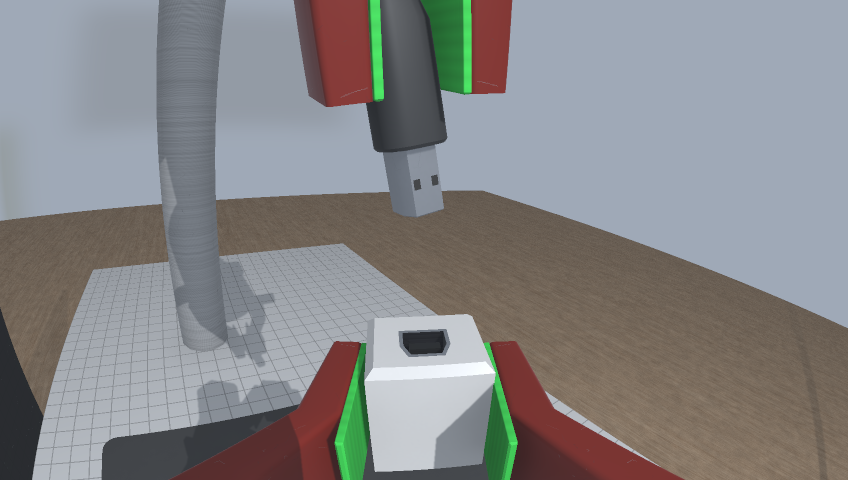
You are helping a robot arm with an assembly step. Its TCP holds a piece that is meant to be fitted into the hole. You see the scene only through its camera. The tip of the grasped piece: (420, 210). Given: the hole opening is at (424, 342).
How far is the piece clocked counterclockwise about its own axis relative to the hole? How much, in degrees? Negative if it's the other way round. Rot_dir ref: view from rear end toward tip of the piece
24
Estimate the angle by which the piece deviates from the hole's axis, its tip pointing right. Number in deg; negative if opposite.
9
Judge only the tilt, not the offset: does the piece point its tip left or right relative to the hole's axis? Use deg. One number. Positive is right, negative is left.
9
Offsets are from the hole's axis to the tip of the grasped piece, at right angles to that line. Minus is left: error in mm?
-0.9 mm
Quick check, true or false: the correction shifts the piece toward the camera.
True
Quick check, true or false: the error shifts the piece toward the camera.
False
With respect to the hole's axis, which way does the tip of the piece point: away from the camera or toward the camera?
away
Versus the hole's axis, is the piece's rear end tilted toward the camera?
yes
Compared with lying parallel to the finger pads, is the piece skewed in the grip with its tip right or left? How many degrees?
right, 3°
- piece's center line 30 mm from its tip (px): (395, 46)
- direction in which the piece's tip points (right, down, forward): [0.15, 0.93, 0.34]
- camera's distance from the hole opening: 8.0 cm
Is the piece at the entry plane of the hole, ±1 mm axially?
no
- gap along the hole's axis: 26.9 mm
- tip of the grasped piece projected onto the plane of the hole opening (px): (420, 335)
